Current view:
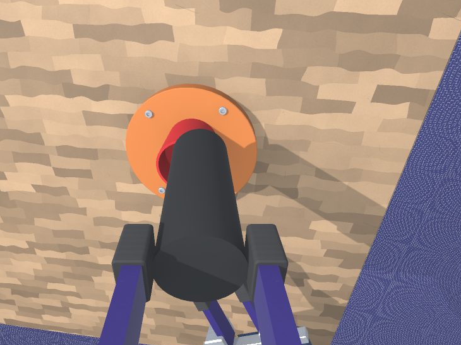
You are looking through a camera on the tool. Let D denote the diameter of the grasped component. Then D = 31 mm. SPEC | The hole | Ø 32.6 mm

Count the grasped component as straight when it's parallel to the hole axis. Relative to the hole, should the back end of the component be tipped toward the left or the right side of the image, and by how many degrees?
Toward the left side, 7 degrees

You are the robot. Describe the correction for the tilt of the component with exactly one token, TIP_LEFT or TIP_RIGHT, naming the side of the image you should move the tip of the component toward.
TIP_RIGHT

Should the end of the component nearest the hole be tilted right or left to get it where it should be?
right

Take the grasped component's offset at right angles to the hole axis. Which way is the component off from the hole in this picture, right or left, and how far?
Right, 6.4 mm

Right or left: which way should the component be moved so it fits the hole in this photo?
left

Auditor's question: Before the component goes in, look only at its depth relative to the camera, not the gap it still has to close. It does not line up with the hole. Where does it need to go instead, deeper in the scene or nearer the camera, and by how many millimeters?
Deeper in the scene, 13.7 mm

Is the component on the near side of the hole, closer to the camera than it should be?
Yes

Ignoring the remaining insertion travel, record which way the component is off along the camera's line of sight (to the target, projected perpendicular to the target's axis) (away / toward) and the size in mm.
Toward, 13.7 mm
